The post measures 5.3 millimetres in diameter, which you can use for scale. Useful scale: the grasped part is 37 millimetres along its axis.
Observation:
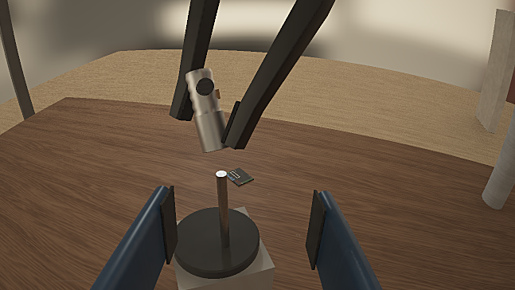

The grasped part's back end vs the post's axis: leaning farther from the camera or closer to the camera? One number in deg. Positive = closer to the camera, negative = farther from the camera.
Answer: -26
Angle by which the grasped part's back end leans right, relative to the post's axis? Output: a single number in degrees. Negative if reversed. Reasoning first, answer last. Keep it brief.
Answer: Bottom at (217, 149)
30 mm back along its center line: (201, 86)
If it were straight, that would be at (212, 87)
The difference has a component of 11.9 px left
At about 2.28 px/mm, that's 11.9 / 2.28 = 5.2 mm
Its back end leans asin(5.2 / 30) = 10° that way, so its bottom points right
So: -10
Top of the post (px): (221, 173)
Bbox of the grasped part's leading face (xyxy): [202, 145, 231, 153]
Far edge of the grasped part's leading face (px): (218, 148)
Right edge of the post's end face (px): (226, 173)
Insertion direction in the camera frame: [0.05, 0.82, 0.57]
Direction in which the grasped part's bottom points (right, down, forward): [0.24, 0.96, 0.15]
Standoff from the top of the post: 14.8 mm
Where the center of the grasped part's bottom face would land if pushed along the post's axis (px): (218, 175)
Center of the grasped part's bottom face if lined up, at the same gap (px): (219, 147)
